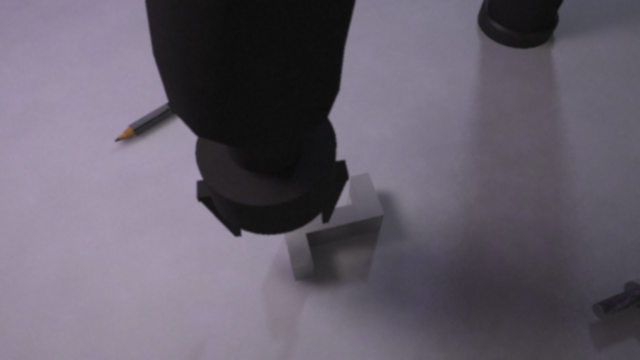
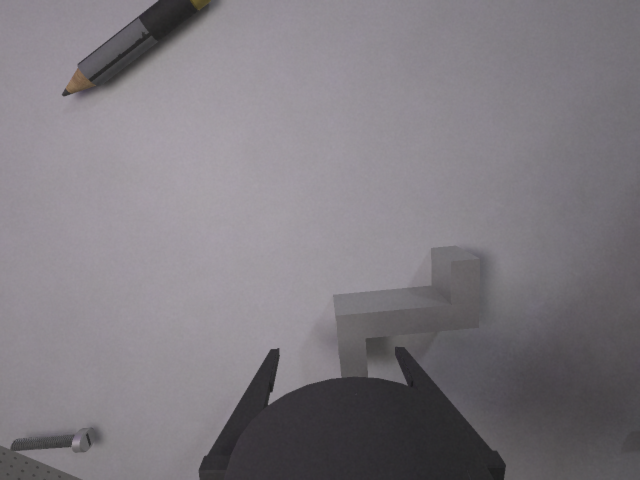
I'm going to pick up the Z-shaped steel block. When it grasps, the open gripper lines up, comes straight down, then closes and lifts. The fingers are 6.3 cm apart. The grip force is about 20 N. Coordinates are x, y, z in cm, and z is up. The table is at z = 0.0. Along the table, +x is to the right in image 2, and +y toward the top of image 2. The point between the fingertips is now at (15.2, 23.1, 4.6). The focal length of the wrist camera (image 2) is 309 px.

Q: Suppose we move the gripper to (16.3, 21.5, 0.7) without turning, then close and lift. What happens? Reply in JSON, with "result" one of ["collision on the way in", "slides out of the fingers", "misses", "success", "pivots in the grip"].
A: {"result": "success"}

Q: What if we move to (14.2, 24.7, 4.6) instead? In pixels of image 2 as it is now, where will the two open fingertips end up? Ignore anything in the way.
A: (261, 325) and (379, 323)

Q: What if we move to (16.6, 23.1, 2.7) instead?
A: (306, 333) and (410, 331)

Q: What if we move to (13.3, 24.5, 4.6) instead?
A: (243, 327) and (361, 326)

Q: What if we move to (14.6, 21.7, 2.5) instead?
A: (275, 352) and (376, 350)
